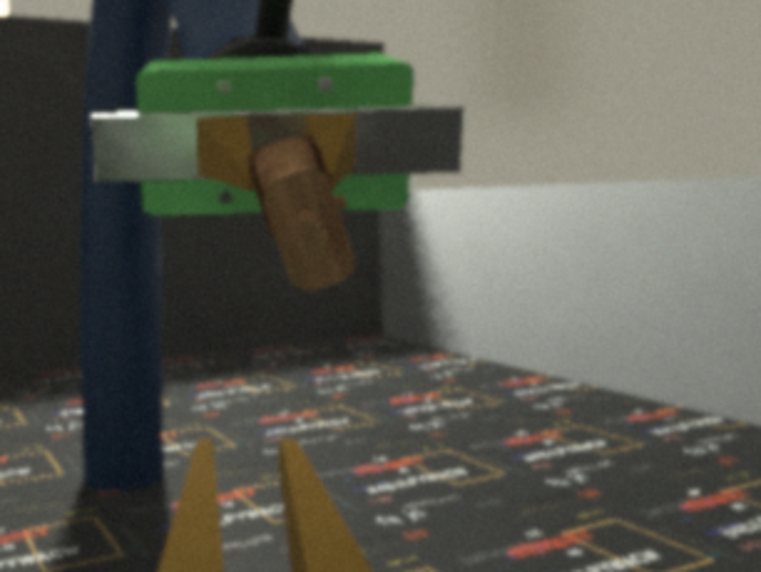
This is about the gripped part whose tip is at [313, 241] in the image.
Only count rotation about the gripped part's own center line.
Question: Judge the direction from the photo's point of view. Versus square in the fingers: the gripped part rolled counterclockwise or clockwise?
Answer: Counterclockwise
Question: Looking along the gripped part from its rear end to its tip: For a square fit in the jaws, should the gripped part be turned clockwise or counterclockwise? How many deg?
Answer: 17° counterclockwise
